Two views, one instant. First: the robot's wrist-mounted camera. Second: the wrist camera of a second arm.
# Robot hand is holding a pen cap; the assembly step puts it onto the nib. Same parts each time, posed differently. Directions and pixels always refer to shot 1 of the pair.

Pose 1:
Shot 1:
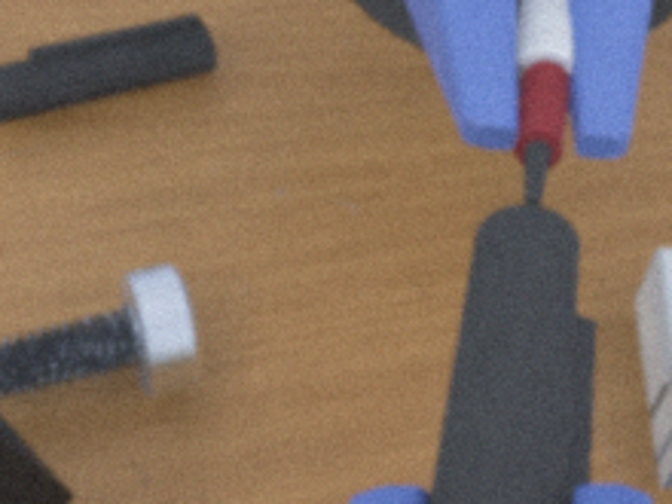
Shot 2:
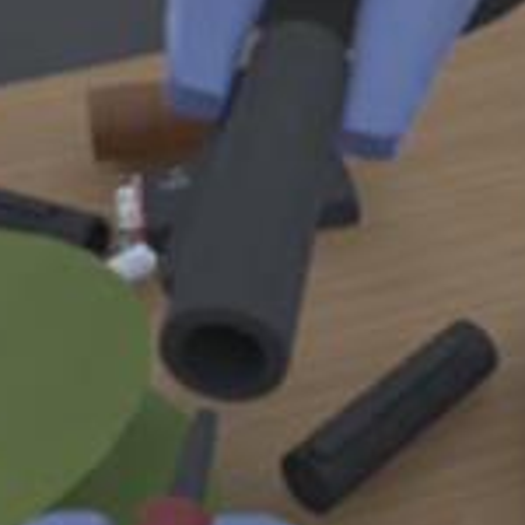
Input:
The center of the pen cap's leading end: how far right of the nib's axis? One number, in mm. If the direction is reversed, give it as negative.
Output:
0.0
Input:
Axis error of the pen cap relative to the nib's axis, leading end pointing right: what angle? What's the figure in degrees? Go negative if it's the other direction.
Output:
0.0
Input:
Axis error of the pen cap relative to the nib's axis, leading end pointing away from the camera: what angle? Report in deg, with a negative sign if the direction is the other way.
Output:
0.0

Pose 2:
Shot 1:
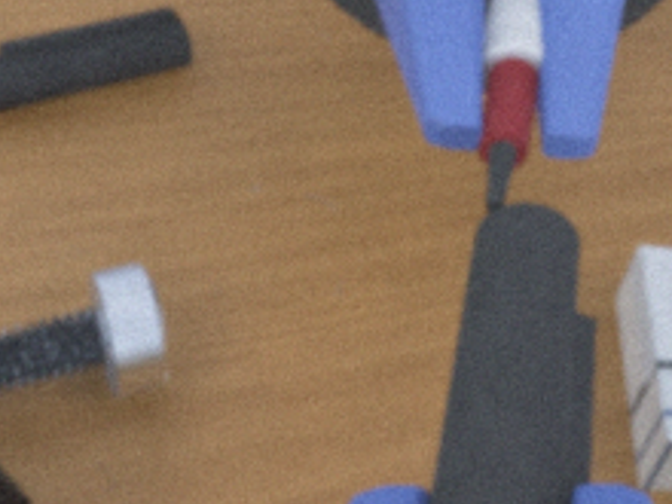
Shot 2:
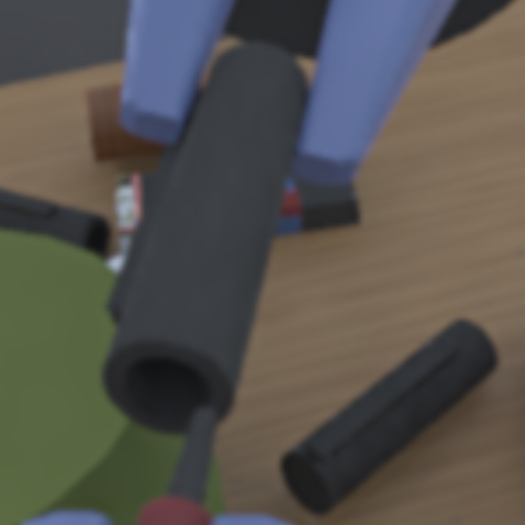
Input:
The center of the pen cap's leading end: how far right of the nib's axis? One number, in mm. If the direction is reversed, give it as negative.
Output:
4.4
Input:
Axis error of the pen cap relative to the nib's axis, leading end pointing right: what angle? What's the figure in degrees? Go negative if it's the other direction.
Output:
0.0
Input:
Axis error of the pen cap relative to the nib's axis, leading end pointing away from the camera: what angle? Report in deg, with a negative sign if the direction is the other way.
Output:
0.0

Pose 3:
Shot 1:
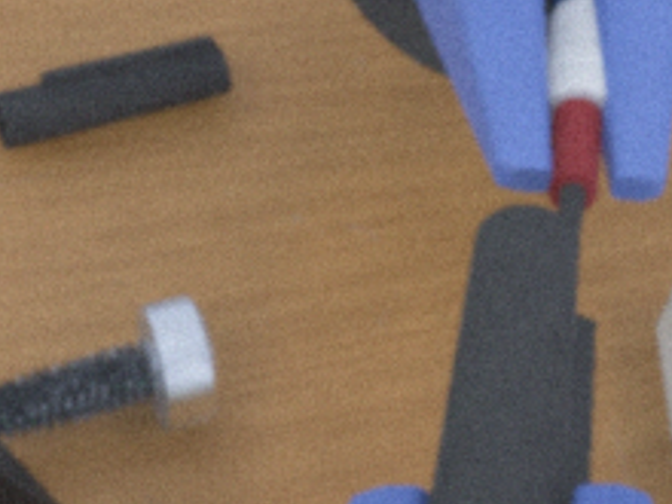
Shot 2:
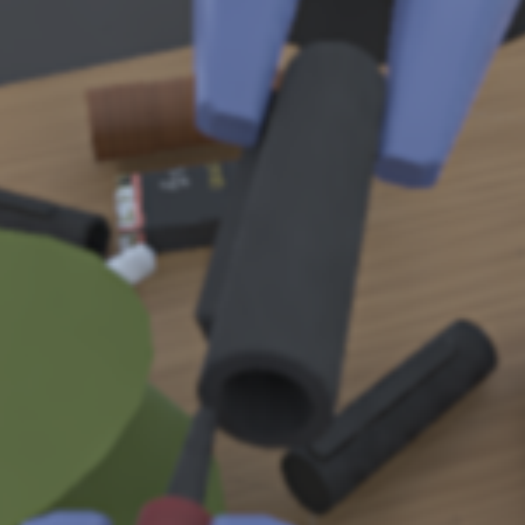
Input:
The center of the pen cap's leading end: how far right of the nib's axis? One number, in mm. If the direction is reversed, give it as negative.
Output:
-4.9
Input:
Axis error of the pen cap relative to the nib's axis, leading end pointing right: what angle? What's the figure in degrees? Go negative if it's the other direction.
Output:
0.0
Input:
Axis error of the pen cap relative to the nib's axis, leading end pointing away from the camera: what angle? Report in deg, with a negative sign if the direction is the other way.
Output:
0.0

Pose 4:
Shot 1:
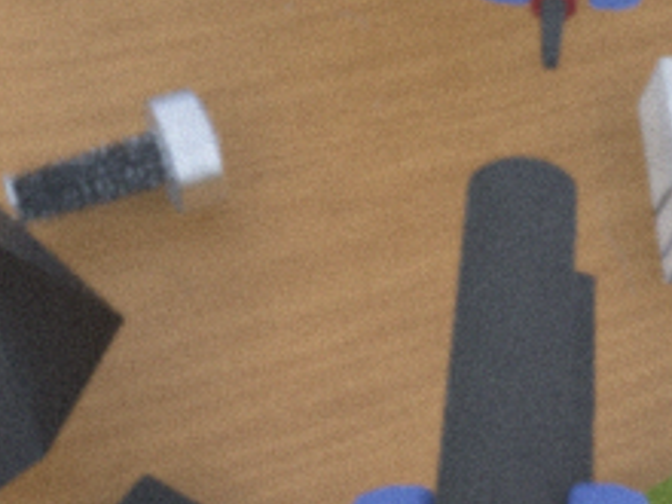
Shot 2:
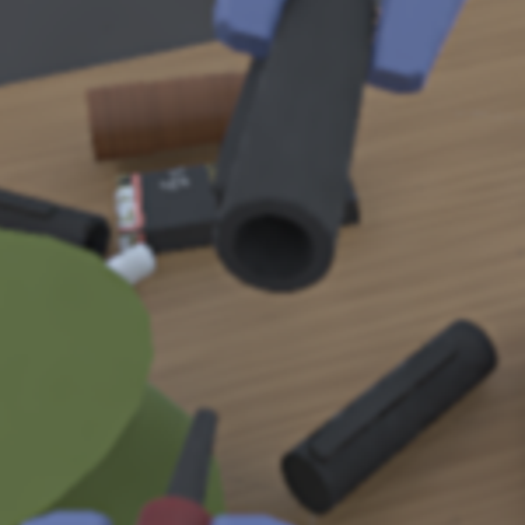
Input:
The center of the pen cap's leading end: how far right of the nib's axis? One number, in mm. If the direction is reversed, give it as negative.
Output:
-2.3
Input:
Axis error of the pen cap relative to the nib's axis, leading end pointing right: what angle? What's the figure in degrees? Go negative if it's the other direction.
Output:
-0.2
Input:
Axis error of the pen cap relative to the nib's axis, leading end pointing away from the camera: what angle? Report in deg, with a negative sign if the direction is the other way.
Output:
-2.6

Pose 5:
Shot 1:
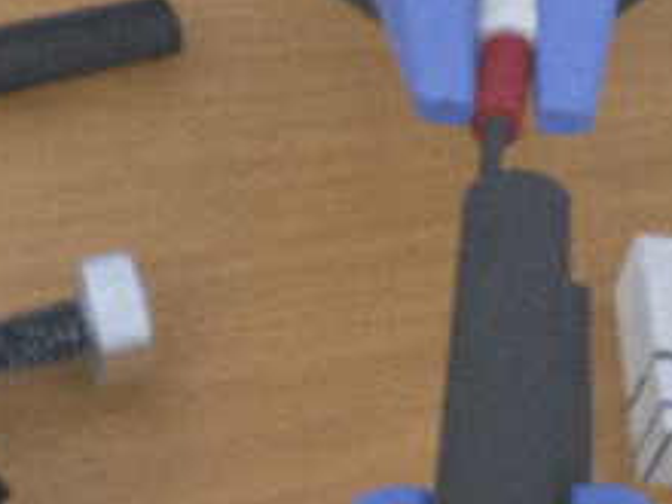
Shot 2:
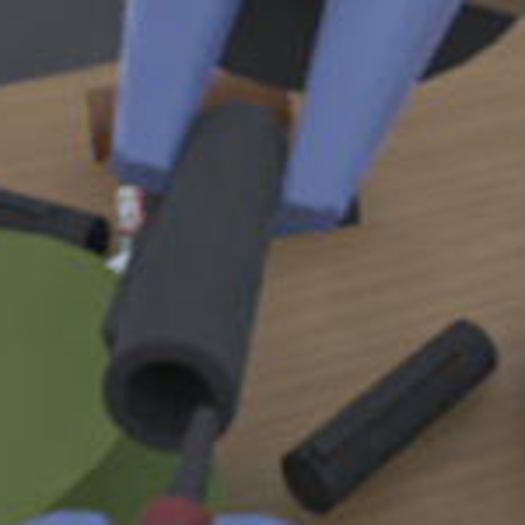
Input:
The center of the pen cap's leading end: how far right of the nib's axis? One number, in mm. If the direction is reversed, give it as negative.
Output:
3.8
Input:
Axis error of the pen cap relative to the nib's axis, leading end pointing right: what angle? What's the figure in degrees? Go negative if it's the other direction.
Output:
-3.5
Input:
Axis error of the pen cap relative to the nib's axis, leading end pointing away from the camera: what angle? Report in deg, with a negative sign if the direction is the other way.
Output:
-10.0
